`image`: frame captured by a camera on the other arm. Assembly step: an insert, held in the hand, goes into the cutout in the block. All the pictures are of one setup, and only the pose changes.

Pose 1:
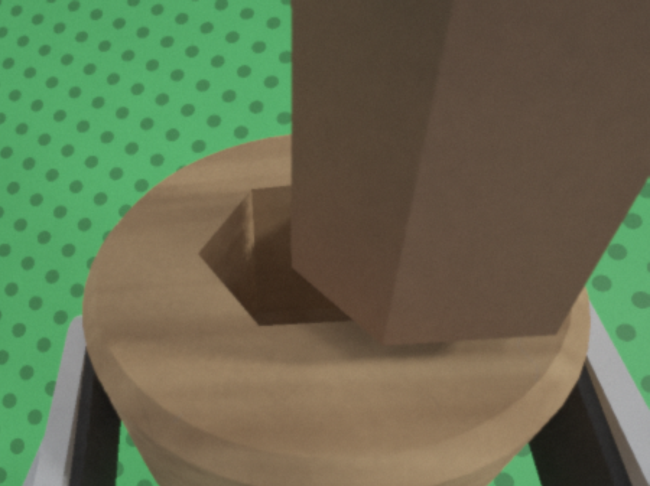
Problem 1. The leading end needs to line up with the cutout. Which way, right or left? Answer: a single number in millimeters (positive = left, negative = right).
11.8
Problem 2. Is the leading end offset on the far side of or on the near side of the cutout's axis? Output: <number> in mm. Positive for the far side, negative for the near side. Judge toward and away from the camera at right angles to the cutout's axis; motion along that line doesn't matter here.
-3.6
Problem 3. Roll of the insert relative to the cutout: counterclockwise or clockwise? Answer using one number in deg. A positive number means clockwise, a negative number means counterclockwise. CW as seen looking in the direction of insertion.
0
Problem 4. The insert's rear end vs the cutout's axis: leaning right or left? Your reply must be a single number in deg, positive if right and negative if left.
-2
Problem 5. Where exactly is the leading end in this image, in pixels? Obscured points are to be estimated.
[427, 260]
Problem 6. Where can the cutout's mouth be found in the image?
[314, 244]
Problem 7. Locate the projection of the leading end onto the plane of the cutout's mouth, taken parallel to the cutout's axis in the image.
[421, 279]

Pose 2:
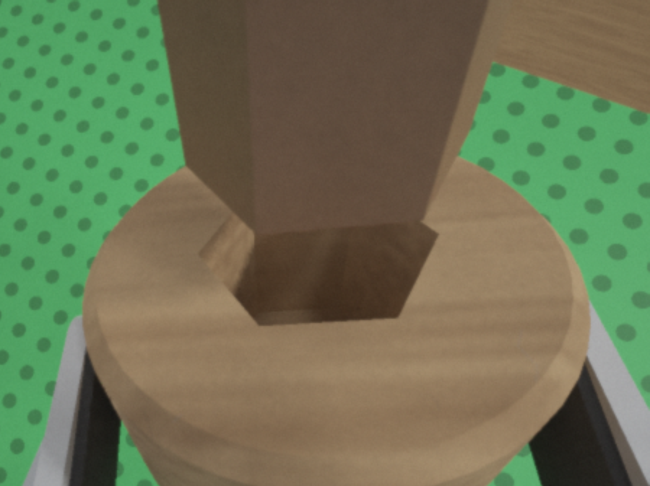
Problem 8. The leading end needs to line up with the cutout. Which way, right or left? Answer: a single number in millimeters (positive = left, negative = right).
0.0
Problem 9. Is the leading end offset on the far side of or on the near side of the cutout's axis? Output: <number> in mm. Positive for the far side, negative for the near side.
0.2
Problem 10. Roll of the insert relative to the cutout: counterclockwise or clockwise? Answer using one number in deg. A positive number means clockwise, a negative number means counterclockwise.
0
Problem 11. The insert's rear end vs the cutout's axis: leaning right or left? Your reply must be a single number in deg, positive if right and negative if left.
0
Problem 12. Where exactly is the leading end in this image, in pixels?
[320, 156]
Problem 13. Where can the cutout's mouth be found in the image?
[314, 244]
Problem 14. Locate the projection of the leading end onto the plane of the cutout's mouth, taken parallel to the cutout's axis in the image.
[313, 243]

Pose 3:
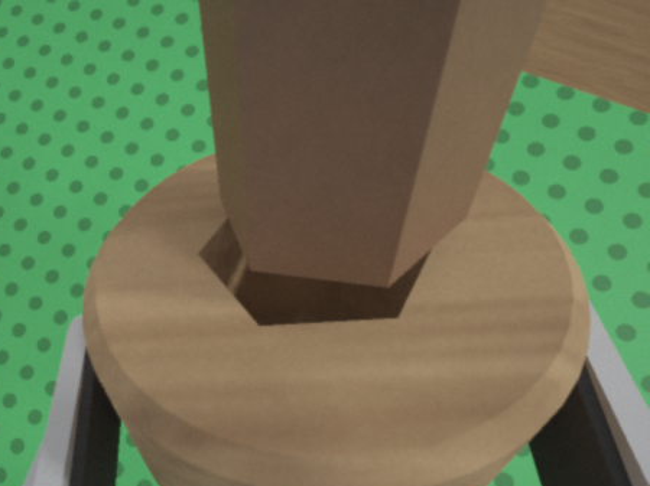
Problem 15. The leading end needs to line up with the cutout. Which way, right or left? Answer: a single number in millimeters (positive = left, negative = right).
1.8
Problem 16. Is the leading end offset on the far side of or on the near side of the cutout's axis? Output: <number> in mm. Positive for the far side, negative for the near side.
2.3
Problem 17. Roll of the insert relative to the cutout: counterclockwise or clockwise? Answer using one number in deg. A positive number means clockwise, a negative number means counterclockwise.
16
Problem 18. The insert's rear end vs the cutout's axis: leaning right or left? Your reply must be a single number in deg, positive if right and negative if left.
0
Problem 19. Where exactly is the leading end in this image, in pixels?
[333, 212]
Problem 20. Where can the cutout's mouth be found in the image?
[314, 244]
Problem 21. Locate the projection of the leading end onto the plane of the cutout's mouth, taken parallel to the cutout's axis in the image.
[331, 231]
